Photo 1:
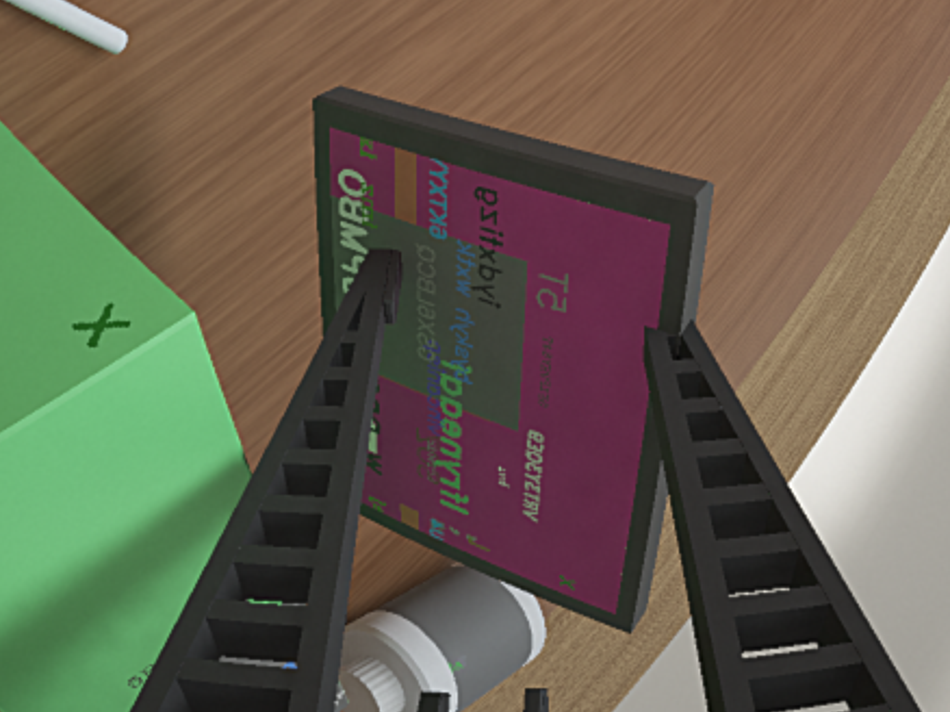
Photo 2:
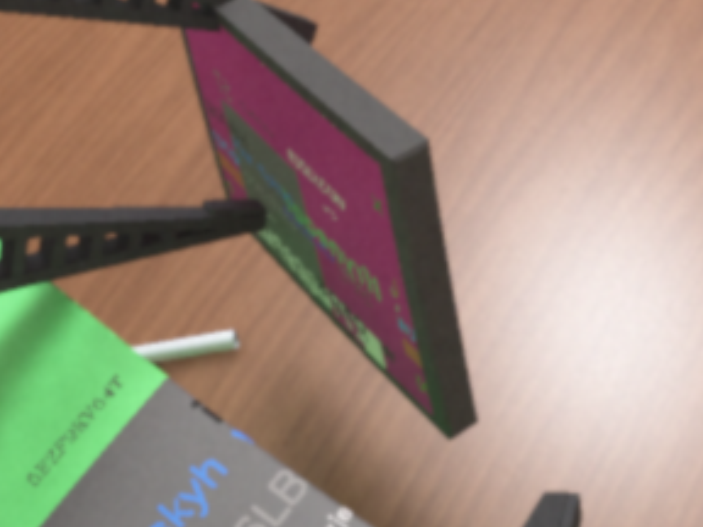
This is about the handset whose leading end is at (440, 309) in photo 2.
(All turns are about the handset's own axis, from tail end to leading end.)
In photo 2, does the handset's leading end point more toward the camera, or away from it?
Toward
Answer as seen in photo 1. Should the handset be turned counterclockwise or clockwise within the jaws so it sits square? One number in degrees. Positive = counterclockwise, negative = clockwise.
30.9
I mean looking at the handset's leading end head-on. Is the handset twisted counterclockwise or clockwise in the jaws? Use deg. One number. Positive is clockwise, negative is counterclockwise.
-30.9
